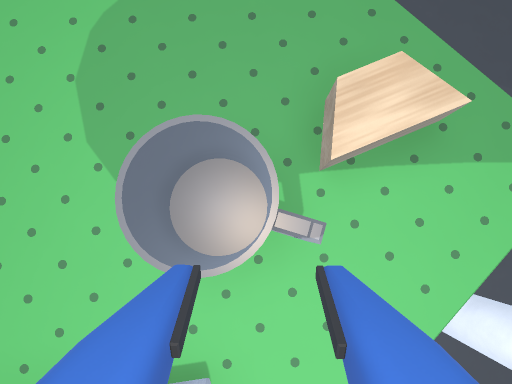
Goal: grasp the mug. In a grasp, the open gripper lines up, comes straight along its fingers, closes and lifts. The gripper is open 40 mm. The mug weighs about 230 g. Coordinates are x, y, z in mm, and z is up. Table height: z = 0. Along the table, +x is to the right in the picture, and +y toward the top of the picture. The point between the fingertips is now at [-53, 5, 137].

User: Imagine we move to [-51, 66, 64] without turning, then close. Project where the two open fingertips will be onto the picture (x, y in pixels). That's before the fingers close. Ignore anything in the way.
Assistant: [228, 150] and [295, 150]

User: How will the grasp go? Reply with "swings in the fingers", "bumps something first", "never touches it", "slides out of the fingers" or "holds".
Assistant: holds
